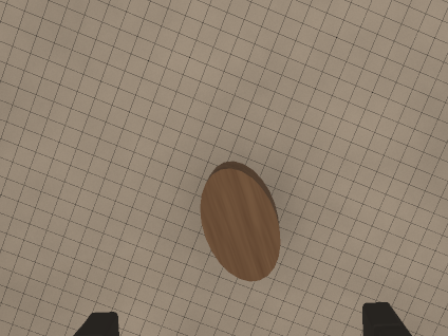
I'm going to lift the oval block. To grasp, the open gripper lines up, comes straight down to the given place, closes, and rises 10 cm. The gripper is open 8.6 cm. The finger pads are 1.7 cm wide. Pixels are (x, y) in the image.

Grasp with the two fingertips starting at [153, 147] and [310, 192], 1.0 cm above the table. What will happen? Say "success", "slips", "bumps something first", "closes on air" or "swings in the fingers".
slips
